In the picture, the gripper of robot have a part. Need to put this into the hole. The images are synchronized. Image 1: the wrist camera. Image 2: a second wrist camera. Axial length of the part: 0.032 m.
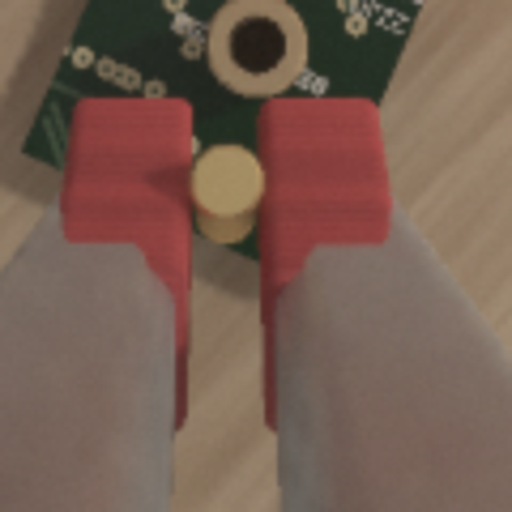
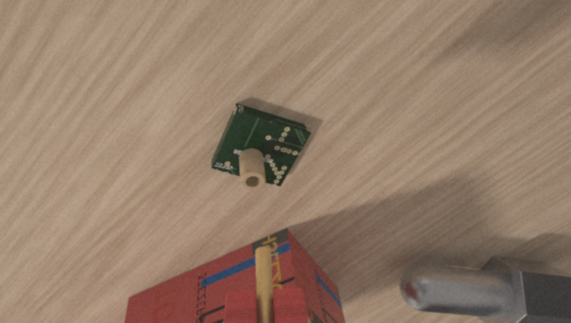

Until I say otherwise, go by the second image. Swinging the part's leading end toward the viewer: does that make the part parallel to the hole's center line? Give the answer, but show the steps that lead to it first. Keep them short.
Leading end at (263, 250)
10 mm back along its center line: (264, 282)
If it were straight, that would be at (265, 280)
The difference has a component of 2.4 px away from the viewer
At about 2.24 px/mm, that's 2.4 / 2.24 = 1.1 mm
Its back end leans asin(1.1 / 10) = 6° that way, so its leading end points toward the viewer
=> No
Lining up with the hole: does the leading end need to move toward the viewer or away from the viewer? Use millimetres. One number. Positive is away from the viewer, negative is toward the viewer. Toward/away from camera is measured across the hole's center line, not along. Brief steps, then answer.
Leading end at (263, 250), hole at (253, 181)
Gap along the axis ≈ 42.3 mm
Pushed straight in, it lands at (254, 155)
Its miss has a component of 26.5 px toward the viewer
Scale that way ≈ 2.09 px/mm
Offset = 26.5 / 2.09 = 12.7 mm
=> 12.7
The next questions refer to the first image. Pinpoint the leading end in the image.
(225, 212)
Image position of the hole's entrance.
(255, 44)
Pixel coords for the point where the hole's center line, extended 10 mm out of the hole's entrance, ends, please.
(252, 42)
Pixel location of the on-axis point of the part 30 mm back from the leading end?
(225, 184)
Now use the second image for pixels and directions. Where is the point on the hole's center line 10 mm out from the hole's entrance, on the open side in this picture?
(254, 201)
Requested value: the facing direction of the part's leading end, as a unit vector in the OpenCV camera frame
[-0.07, -0.72, 0.69]
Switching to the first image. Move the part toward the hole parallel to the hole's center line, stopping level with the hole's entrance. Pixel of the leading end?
(245, 187)
